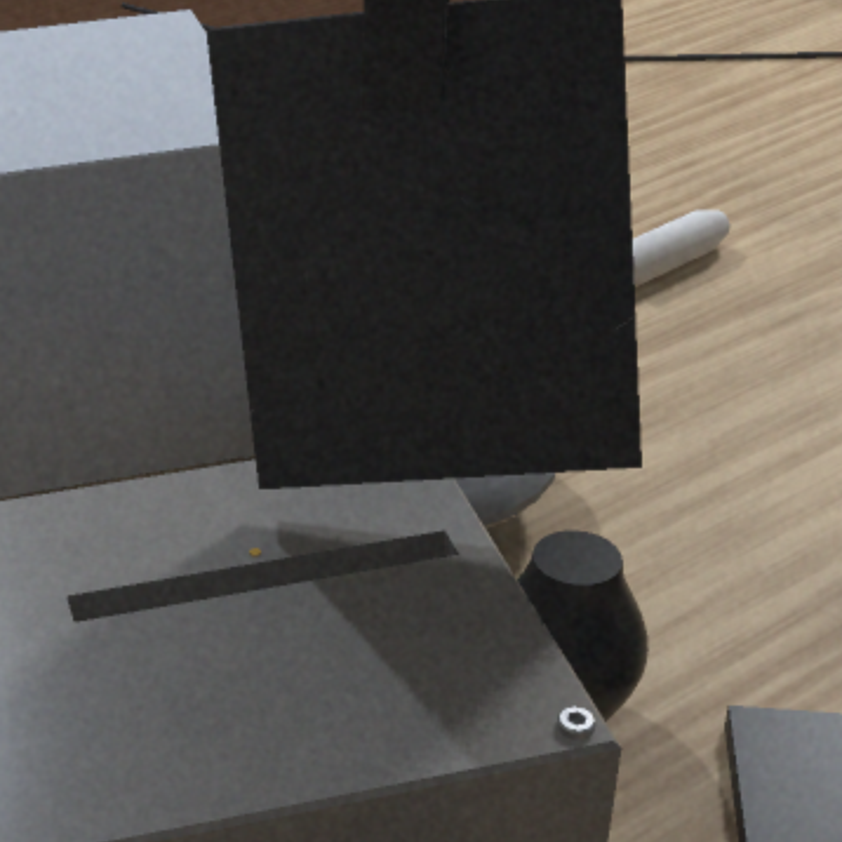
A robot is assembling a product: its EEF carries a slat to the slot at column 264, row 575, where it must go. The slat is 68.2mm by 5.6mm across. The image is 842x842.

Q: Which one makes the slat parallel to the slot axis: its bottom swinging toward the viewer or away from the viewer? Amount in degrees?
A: away, 17°
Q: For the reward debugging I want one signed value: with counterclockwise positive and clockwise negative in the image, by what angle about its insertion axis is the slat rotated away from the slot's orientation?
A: -22°
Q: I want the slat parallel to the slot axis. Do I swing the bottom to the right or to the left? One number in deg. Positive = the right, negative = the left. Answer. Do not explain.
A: -7
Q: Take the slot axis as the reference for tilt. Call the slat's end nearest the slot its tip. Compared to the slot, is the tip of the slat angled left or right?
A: Right.
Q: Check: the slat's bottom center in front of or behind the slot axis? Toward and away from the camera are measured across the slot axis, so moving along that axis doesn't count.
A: behind
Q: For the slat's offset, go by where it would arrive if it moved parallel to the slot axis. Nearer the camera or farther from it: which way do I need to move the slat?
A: Nearer the camera.
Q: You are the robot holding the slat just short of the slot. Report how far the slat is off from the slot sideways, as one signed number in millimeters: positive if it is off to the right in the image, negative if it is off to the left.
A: +32 mm
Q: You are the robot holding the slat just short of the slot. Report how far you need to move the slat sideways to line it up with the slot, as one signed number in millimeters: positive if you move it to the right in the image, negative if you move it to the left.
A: -32 mm
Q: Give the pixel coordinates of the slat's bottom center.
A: x=447, y=474
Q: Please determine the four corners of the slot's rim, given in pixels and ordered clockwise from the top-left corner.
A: x=66, y=596, x=444, y=530, x=459, y=554, x=74, y=622
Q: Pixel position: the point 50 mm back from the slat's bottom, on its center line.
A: x=425, y=198
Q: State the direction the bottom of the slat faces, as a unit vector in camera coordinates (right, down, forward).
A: [0.11, 0.94, 0.32]
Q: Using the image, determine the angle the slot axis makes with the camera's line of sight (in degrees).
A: 52°
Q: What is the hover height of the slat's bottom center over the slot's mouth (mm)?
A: 11 mm
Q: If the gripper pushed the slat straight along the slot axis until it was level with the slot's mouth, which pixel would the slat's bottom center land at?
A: x=444, y=521
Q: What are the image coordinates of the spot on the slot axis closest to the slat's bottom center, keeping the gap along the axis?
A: x=264, y=526
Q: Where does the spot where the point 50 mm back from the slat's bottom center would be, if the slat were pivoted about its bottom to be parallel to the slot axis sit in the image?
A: x=462, y=224
